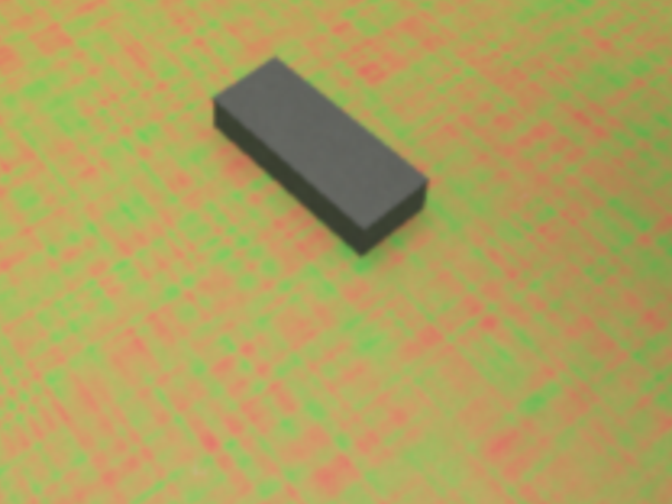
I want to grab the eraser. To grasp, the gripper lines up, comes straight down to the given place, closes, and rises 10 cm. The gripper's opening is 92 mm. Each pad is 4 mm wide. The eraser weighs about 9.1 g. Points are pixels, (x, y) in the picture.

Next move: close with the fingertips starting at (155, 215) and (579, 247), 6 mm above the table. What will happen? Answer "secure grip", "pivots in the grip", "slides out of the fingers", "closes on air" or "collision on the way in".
slides out of the fingers
